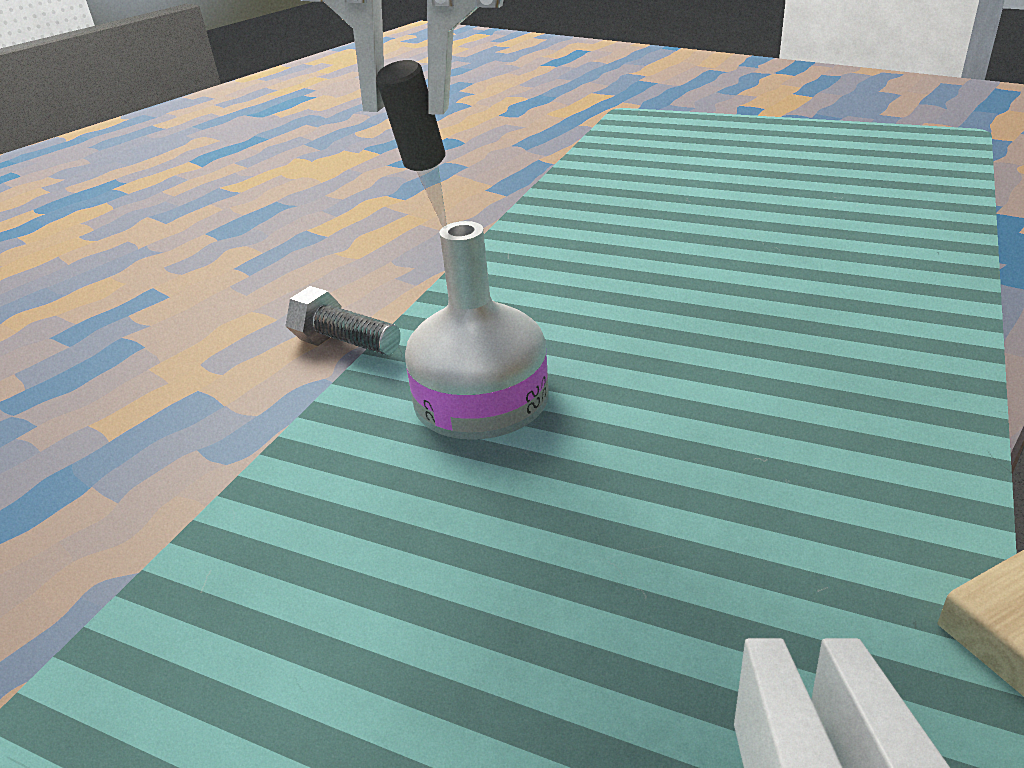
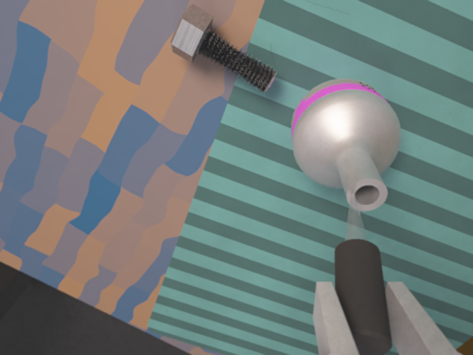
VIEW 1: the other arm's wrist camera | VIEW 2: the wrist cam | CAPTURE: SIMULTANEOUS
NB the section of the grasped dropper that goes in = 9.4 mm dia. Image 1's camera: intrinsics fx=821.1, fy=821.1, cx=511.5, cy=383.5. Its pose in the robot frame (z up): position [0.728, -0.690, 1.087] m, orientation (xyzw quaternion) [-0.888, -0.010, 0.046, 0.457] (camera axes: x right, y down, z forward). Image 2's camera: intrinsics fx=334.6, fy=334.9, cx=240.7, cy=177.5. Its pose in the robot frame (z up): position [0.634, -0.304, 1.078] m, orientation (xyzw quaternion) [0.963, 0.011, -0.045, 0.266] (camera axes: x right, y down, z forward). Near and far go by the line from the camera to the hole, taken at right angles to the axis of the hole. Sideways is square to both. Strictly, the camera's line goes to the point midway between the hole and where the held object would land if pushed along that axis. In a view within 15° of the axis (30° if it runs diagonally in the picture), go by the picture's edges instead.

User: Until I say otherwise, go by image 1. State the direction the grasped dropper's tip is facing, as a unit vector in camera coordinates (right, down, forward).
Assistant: [0.19, 0.69, 0.70]

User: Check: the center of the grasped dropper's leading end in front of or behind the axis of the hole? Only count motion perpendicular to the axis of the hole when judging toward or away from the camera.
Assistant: Behind

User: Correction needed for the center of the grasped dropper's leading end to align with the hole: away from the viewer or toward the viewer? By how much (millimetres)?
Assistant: 1 mm toward

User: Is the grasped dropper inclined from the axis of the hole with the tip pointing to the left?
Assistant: No

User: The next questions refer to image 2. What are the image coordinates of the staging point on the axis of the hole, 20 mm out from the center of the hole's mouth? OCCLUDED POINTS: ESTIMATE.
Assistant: (378, 223)

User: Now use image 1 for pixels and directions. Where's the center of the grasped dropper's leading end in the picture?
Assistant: (445, 227)

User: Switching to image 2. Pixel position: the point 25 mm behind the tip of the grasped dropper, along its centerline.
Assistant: (356, 239)

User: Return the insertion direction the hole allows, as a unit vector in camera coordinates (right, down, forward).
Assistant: [0.09, -0.51, 0.85]

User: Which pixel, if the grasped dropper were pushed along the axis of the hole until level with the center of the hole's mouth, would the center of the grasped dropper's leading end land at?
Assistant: (352, 194)

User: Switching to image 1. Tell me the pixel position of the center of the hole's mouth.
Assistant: (461, 230)

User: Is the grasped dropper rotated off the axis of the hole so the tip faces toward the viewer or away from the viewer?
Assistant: Away

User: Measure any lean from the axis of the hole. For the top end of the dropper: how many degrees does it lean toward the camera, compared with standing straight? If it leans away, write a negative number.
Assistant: +9.1°

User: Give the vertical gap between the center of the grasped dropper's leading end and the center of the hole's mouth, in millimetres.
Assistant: 2

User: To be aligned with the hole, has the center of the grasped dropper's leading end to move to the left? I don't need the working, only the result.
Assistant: No

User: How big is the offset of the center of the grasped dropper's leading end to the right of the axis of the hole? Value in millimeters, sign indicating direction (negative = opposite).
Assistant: -6

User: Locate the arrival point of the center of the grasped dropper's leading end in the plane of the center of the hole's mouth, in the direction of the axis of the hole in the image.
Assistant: (445, 230)

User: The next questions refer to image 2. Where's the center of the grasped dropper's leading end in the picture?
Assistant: (353, 196)

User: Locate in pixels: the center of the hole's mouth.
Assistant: (366, 195)

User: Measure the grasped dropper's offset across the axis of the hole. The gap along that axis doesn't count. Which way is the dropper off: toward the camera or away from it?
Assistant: Toward the camera, 3 mm.

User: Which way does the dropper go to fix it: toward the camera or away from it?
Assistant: Away from the camera, 3 mm.

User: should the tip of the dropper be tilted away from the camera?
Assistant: yes
